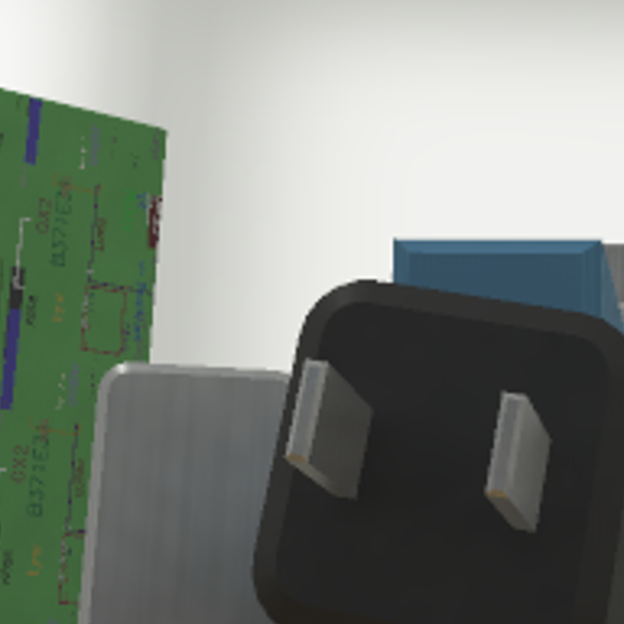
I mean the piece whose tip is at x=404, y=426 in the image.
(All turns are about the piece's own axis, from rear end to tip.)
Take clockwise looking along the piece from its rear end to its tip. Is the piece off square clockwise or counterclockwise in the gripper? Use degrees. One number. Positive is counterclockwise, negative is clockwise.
8.3
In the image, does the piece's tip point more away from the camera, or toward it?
Toward
